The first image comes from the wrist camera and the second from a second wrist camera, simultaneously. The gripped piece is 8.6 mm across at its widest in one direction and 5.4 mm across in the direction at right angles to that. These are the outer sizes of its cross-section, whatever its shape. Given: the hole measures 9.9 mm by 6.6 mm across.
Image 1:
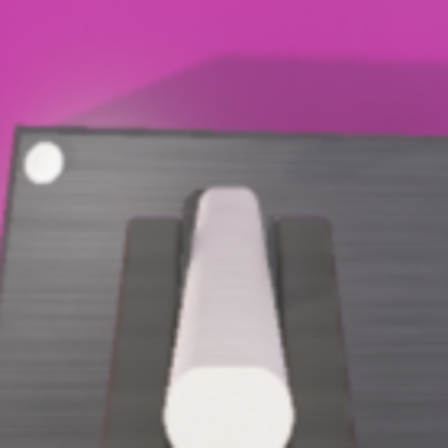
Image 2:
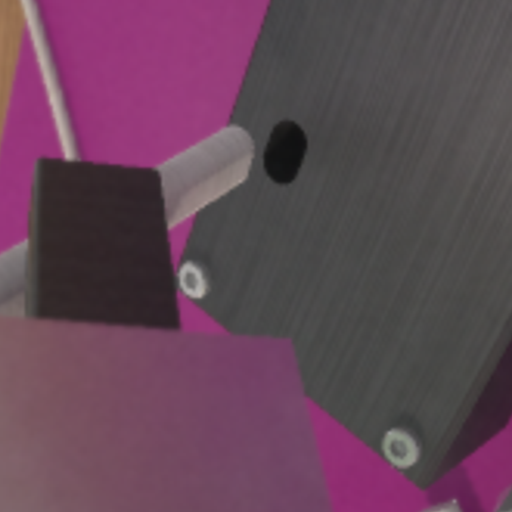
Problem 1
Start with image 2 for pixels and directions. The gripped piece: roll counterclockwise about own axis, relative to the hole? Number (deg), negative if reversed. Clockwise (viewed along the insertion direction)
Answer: 1
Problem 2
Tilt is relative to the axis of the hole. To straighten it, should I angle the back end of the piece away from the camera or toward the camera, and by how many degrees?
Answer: Away from the camera, 2 degrees
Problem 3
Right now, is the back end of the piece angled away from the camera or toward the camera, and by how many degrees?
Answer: Toward the camera, 2 degrees
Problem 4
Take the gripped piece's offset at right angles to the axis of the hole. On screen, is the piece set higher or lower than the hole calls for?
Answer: higher
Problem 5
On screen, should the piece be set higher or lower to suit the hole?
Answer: lower
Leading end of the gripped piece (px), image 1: (228, 208)
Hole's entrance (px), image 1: (212, 213)
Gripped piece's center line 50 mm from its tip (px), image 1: (228, 310)
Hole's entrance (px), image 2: (284, 152)
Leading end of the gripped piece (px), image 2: (234, 154)
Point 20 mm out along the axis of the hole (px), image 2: (191, 174)
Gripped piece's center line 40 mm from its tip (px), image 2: (31, 276)
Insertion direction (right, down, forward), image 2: [0.72, -0.14, 0.68]
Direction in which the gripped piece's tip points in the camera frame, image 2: [0.64, -0.32, 0.70]
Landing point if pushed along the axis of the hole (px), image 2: (283, 143)
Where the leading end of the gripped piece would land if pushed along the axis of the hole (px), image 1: (219, 208)
